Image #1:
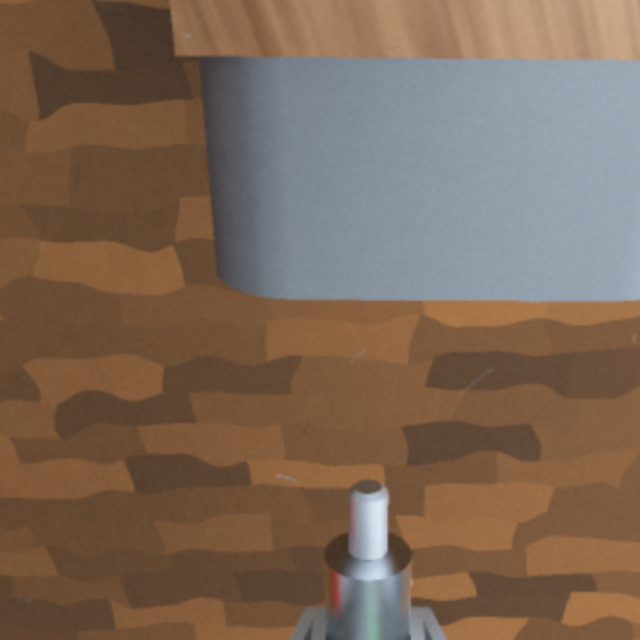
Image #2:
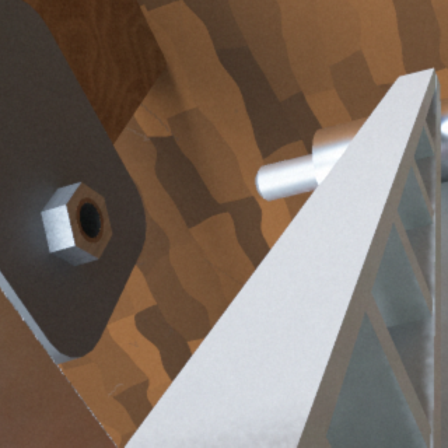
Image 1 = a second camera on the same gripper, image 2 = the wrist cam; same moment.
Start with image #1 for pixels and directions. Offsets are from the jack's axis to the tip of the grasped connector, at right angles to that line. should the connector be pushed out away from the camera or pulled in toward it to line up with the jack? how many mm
pushed out away from the camera, 5 mm
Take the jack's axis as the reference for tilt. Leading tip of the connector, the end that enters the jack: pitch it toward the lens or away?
Toward the lens
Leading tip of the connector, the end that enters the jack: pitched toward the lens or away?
Away
